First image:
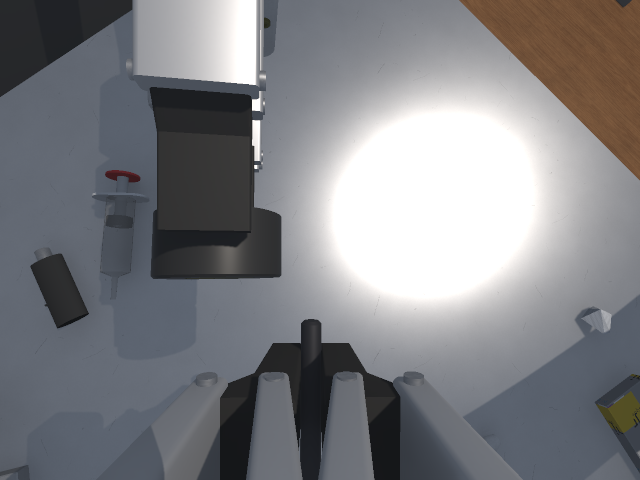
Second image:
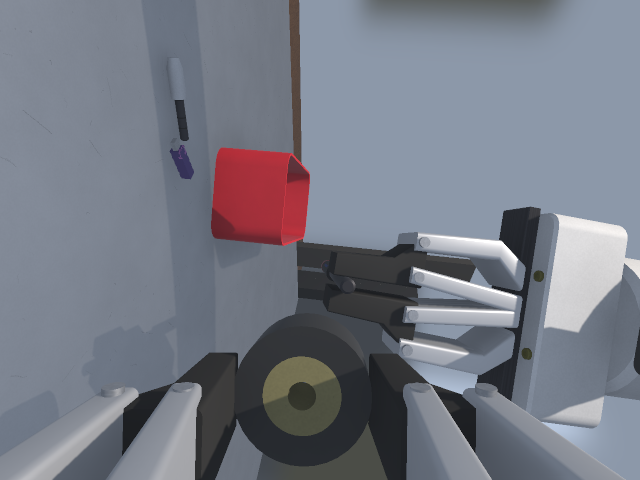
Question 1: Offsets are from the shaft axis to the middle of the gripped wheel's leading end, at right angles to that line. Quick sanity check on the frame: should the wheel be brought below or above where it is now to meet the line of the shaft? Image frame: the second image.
Above

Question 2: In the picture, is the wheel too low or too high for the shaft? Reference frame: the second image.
It's too low in the picture.

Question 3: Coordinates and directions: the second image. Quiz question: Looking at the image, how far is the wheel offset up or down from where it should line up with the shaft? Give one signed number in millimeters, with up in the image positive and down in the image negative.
-29.1 mm

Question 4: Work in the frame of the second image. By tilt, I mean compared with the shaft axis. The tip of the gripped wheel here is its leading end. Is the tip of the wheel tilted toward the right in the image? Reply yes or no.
yes

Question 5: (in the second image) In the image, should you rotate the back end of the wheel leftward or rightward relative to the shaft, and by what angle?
Rightward, 5°

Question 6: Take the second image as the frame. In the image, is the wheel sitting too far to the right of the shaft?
No

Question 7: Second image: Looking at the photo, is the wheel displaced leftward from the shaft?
Yes

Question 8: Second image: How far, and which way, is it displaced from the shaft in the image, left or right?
16.2 mm left
